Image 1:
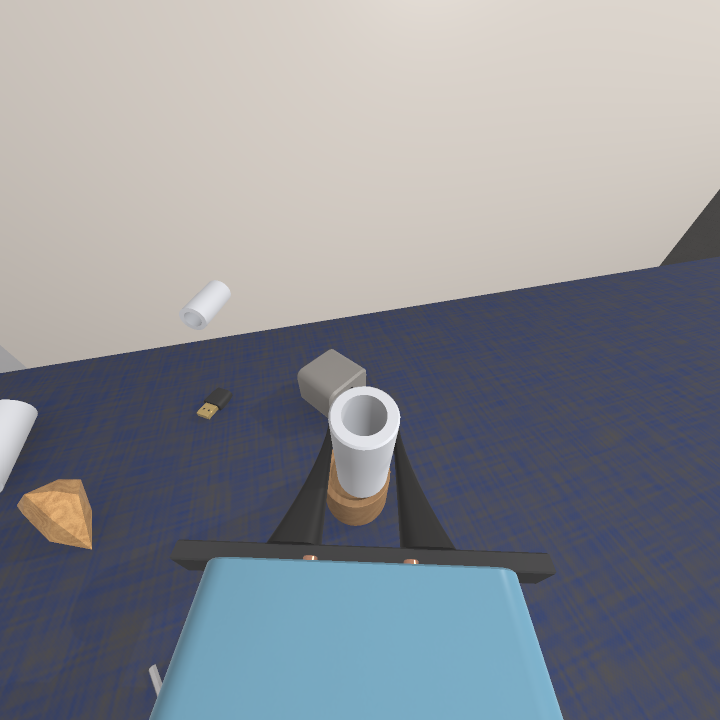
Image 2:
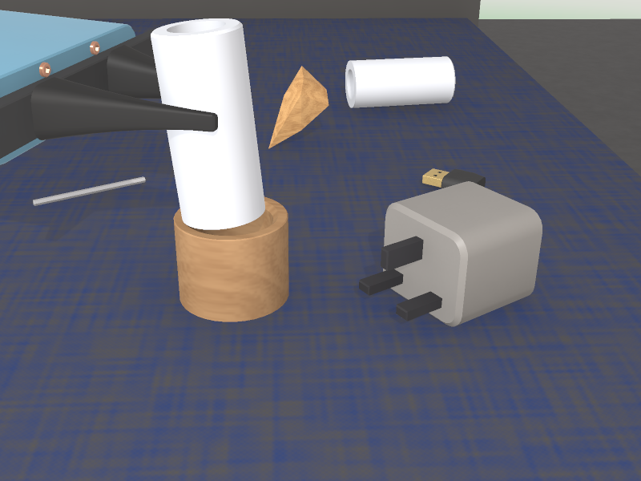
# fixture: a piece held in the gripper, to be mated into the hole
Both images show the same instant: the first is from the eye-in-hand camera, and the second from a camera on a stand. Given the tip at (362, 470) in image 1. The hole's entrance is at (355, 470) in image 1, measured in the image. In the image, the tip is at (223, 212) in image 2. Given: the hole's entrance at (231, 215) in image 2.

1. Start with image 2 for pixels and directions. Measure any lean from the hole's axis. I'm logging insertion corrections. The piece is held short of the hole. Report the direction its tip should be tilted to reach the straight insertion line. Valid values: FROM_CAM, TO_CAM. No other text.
FROM_CAM

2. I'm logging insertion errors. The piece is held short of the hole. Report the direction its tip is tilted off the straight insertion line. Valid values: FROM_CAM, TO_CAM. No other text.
TO_CAM

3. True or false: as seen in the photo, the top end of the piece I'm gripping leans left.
True

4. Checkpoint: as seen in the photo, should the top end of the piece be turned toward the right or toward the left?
right
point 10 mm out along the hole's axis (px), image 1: (355, 462)
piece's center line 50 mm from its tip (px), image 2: (204, 80)
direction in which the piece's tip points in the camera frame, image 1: [-0.01, 0.66, 0.75]
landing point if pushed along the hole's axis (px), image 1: (362, 472)
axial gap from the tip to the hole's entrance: 2.7 mm
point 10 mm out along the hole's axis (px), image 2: (230, 190)

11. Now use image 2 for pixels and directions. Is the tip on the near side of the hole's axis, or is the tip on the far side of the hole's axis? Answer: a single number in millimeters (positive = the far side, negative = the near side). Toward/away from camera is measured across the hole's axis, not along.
-3.3

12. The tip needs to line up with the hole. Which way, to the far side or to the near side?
far side
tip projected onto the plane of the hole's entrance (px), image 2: (224, 219)
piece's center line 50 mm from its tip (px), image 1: (363, 433)
